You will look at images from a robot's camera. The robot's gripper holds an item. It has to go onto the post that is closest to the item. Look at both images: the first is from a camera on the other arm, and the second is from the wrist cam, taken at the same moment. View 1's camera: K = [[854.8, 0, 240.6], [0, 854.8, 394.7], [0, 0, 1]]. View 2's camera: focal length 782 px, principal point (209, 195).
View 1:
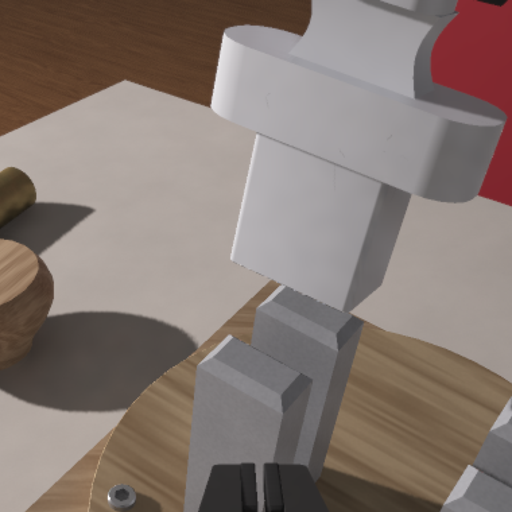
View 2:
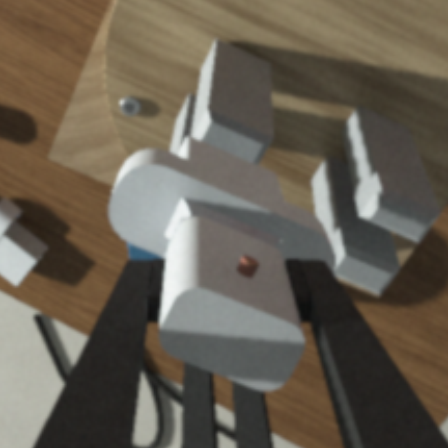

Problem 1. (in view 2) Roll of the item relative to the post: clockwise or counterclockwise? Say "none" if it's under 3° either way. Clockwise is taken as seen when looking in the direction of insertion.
none

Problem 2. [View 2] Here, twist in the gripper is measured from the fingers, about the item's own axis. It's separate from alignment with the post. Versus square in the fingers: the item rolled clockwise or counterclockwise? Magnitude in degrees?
Clockwise, 24°

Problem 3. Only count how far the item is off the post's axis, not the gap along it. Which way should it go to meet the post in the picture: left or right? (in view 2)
Right

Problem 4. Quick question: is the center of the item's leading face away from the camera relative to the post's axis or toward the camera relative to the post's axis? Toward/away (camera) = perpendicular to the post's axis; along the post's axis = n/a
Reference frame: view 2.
Away

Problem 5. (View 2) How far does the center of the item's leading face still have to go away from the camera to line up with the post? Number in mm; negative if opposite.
-5

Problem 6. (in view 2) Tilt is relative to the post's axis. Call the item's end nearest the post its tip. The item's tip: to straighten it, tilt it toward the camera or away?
Toward, by 13°.

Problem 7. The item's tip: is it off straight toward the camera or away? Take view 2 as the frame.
Away, by 13°.

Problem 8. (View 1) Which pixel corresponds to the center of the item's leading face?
(306, 272)

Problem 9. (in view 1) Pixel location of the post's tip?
(312, 307)

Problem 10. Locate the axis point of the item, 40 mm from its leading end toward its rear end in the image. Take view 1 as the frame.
(367, 47)

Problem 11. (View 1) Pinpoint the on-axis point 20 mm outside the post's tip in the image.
(330, 225)

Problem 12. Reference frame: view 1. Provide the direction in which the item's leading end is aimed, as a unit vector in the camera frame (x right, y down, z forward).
[-0.19, 0.79, 0.58]

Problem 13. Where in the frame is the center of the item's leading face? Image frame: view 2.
(219, 183)

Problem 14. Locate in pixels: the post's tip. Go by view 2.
(231, 143)

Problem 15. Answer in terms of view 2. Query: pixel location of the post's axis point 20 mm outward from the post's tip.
(229, 182)

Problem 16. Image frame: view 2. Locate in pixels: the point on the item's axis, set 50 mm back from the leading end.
(225, 264)

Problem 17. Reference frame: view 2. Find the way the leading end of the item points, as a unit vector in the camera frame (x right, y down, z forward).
[-0.01, -0.31, 0.95]

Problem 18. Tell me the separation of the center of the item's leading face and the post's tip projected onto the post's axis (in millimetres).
12 mm

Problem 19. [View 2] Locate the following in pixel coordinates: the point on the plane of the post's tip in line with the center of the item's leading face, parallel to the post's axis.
(221, 160)

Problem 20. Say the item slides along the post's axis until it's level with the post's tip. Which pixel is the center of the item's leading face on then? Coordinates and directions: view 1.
(296, 321)
